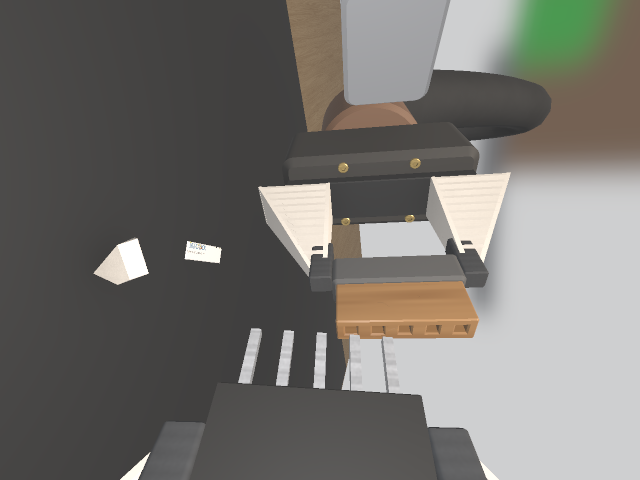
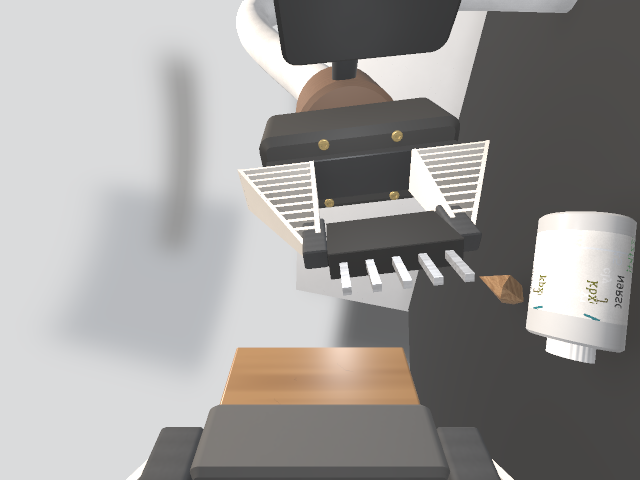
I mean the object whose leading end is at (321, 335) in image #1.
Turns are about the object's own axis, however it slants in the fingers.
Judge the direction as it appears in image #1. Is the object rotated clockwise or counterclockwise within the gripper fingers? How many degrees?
1.2° clockwise
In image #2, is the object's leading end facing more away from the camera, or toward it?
toward
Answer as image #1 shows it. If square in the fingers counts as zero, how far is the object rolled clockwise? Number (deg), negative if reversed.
+1.2
